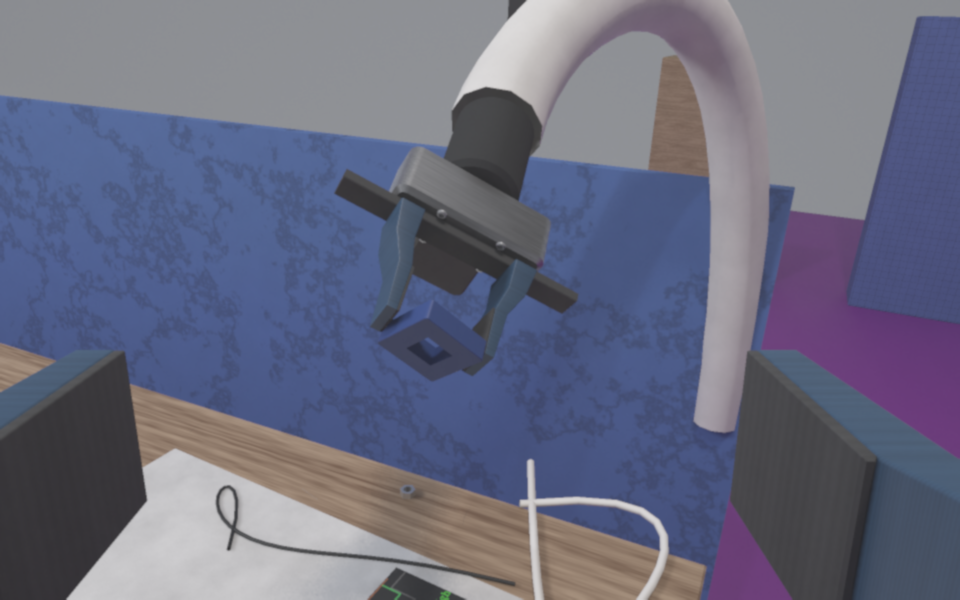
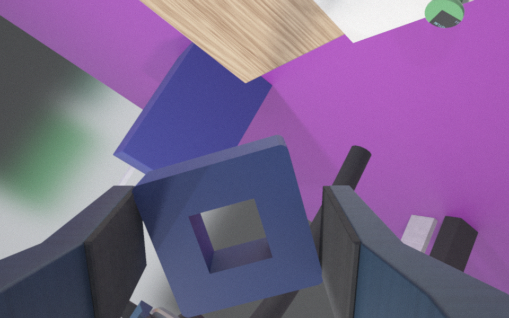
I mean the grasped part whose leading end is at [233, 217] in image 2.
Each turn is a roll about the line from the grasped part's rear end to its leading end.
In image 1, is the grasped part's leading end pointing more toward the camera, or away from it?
Toward

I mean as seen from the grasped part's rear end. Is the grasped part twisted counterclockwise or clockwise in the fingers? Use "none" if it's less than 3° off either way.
Counterclockwise

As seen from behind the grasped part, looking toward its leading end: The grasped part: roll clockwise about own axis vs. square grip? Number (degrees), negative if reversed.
-16
